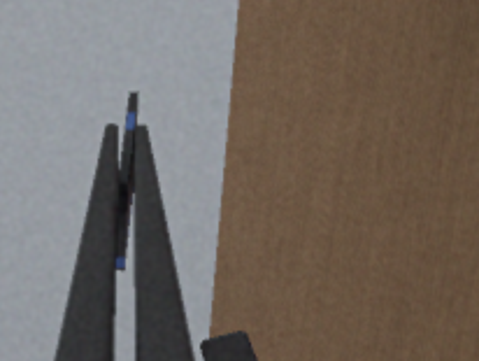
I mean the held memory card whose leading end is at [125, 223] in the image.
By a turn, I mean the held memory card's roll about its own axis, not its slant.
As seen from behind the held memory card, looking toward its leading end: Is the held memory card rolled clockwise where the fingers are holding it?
yes

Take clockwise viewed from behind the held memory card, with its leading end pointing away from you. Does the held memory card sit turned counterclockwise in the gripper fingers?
no

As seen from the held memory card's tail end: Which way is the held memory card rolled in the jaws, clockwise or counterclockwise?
clockwise

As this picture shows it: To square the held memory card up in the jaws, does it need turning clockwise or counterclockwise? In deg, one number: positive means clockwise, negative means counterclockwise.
-5
